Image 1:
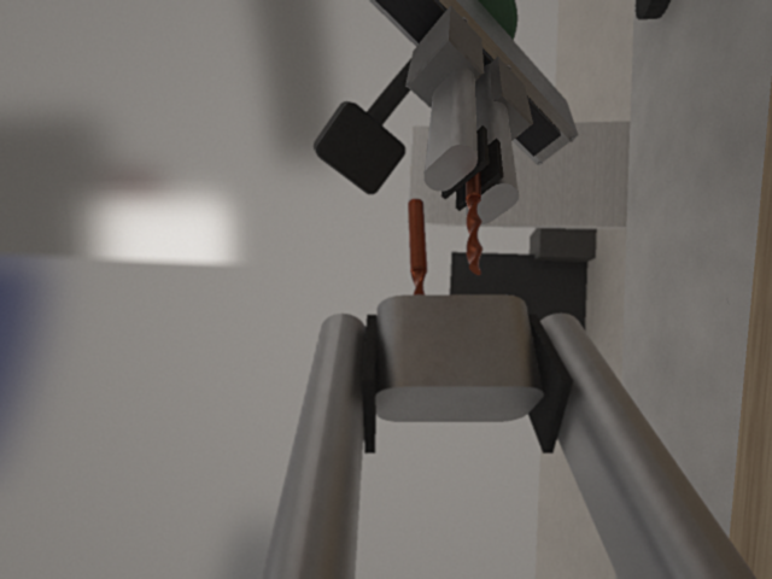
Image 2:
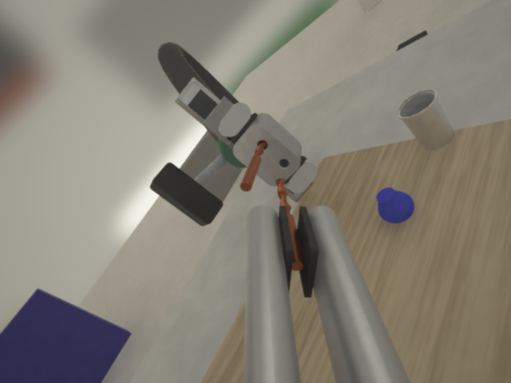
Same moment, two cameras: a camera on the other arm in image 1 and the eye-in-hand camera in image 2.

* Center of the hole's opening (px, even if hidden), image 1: (483, 328)
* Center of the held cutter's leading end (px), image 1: (475, 269)
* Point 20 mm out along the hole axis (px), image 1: (475, 269)
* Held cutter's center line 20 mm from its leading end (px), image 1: (474, 226)
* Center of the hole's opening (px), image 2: (284, 163)
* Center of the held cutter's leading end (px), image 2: (280, 180)
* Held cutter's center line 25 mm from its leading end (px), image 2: (285, 205)
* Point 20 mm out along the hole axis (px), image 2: (280, 180)
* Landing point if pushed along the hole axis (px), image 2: (284, 163)
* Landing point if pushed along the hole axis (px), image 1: (483, 328)

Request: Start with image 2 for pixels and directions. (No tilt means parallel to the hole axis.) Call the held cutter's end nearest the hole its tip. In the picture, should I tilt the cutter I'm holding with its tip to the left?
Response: No

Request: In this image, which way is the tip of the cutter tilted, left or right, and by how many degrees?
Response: Left, 11 degrees

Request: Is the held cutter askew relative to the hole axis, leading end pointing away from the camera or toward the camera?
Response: Away

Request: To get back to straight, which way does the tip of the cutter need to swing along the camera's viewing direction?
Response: Toward the camera
